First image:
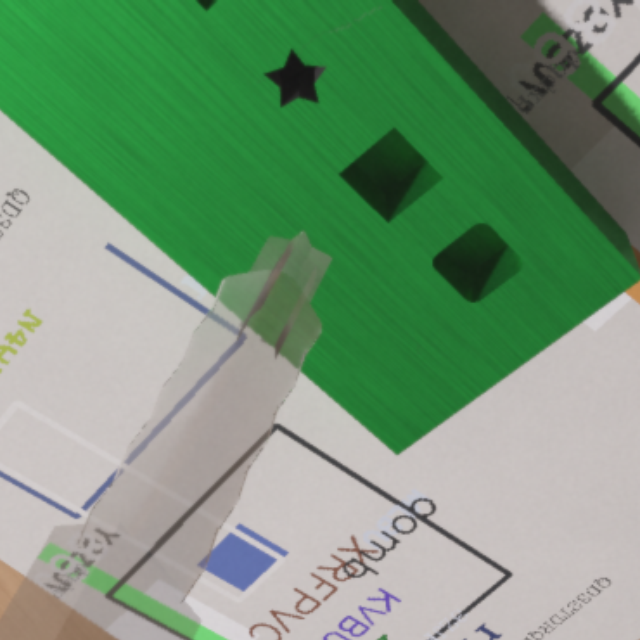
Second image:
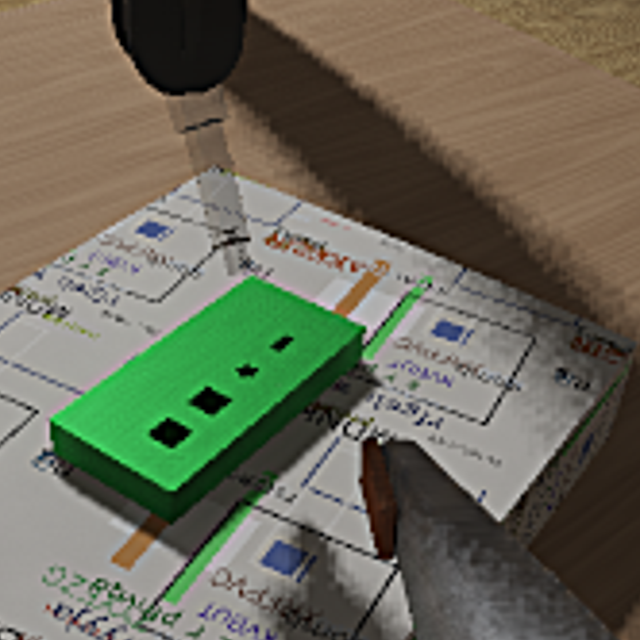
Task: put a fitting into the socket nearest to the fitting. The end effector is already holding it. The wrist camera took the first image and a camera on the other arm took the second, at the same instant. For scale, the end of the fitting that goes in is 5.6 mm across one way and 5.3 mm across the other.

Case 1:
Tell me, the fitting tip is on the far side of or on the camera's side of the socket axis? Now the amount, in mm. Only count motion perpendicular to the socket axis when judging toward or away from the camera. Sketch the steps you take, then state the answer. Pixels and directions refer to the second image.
The second image: tip at [239, 272], socket at [247, 371]
The first image: tip at [300, 253], socket at [296, 80]
Let g be the gap along the axis, d the offset away from the second image's camera, and s the offset to the right in the second image
s ≈ -2.9 mm
In the second image it looks 22.0 mm out along the axis: 0.78 g + 0.63 d = 22.0
In the first image it looks 0.8 mm across the axis (right is positive): -0.99 d + 0.15 s = 0.8
Solving: g = 29.2 mm, d = -1.2 mm
Answer: 1.2 mm to the camera's side

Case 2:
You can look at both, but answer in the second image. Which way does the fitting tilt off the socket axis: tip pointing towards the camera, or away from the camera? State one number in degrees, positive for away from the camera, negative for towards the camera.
-17

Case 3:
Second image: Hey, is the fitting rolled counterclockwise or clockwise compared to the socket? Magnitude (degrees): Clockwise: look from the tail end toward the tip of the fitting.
17° clockwise

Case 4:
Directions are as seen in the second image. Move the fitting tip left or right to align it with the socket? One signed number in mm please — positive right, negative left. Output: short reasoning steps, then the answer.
Tip at [239, 272], socket at [247, 371]
Gap along the axis ≈ 29.3 mm
Pushed straight in, it lands at [235, 374]
Its miss has a component of 12.1 px left
Scale that way ≈ 4.21 px/mm
Offset = 12.1 / 4.21 = 2.9 mm
Answer: +2.9
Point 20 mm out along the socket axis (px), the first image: [293, 170]
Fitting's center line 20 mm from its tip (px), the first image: [208, 425]
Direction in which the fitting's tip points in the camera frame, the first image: [0.31, -0.73, 0.61]
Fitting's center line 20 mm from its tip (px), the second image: [217, 187]
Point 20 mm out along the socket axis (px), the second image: [250, 303]
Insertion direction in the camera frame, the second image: [-0.03, 0.79, 0.61]
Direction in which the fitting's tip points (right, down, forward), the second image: [0.24, 0.91, 0.33]
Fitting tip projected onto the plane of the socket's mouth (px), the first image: [303, 109]

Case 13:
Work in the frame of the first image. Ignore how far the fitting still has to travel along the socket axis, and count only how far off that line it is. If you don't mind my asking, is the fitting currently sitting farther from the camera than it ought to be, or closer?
farther

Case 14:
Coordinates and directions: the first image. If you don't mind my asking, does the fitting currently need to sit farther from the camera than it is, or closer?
closer
